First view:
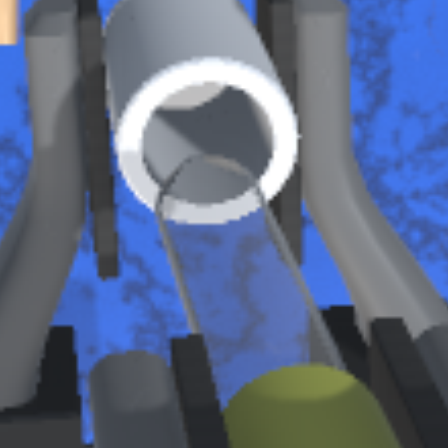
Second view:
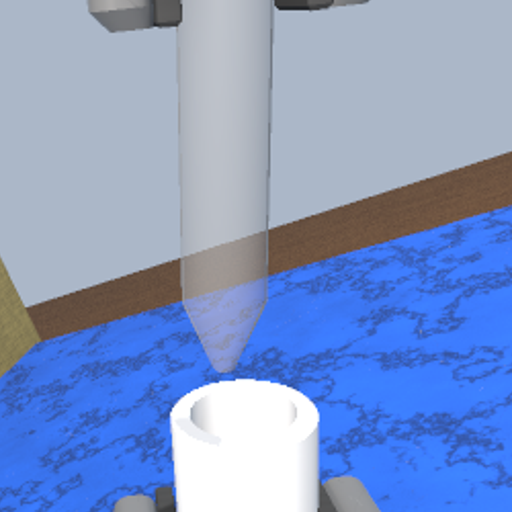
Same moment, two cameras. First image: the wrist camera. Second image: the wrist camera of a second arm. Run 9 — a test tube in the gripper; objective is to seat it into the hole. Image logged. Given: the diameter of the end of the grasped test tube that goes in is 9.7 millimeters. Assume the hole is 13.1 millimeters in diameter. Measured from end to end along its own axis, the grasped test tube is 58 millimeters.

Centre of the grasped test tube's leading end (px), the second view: (223, 368)
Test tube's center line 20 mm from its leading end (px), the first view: (231, 264)
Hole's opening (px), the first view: (207, 144)
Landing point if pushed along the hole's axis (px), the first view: (186, 142)
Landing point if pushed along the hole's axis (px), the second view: (225, 411)
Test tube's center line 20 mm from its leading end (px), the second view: (224, 205)
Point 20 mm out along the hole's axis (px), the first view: (236, 235)

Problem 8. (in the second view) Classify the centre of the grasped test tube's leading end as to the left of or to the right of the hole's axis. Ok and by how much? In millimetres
2 mm left

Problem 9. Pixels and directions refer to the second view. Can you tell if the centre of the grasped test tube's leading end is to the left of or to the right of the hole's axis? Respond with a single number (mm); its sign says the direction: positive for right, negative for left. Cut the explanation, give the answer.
-2
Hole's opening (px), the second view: (242, 411)
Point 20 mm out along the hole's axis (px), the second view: (237, 256)
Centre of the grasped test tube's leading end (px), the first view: (193, 167)
